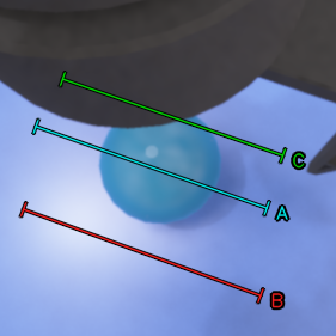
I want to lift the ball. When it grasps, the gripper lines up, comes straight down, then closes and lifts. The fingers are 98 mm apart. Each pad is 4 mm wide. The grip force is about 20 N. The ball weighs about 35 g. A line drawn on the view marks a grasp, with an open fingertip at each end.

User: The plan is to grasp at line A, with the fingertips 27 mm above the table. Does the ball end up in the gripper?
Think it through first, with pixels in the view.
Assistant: Open fingertips: (35, 126) and (266, 208)
Way in: clear.
The fingers overlap it by 21 mm from their tips.
Width at the pads: 46 mm
Once gripped, the pads press on it about 10° from head-on.
Weight: about 35 g
Center of mass: (161, 163), 3 mm horizontally from the middle of where it's gripped
The pads can hold that.
Answer: Yes
